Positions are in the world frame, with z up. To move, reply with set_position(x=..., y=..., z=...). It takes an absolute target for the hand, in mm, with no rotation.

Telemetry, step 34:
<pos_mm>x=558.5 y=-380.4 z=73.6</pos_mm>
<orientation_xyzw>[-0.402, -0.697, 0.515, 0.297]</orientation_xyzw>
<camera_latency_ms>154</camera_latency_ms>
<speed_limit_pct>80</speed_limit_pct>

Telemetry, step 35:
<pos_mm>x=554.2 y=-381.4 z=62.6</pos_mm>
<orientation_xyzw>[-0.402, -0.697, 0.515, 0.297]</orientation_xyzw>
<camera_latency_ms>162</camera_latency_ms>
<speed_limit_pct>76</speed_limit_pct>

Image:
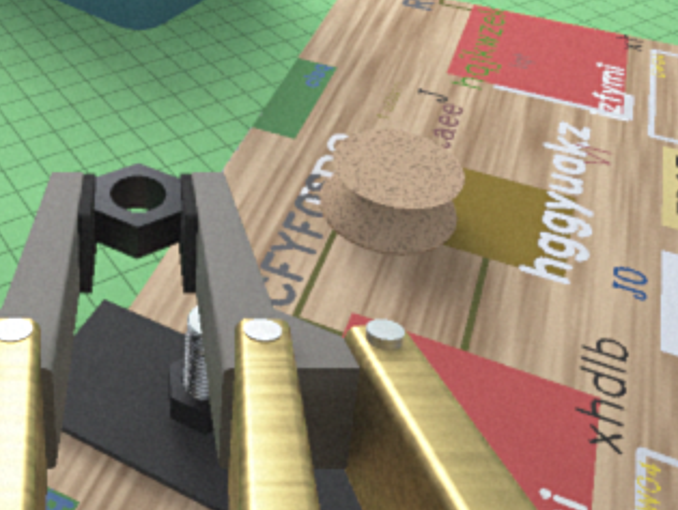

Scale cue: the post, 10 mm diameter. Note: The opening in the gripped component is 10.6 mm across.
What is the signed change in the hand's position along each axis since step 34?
x=-4.3 y=-1.0 z=-11.0
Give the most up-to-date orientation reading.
[-0.402, -0.697, 0.515, 0.297]
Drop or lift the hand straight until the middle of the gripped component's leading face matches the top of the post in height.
set_position(x=554.2, y=-381.4, z=33.7)
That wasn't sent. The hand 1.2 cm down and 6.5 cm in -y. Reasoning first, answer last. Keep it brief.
Now at x=554.2 y=-381.4 z=62.6
Move by x=0.0 y=-65.0 z=-12.0
x: 554.2 + 0.0 = 554.2
y: -381.4 - 65.0 = -446.4
z: 62.6 - 12.0 = 50.6
=> set_position(x=554.2, y=-446.4, z=50.6)
